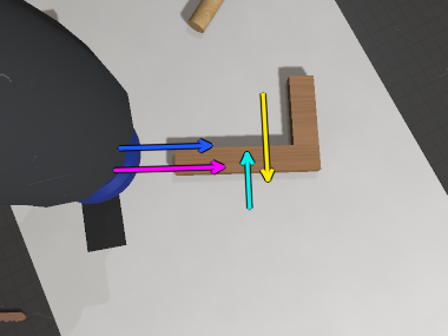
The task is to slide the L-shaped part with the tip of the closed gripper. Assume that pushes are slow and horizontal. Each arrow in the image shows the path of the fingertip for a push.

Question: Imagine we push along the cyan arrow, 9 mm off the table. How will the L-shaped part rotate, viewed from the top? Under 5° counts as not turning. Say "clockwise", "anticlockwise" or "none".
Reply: clockwise
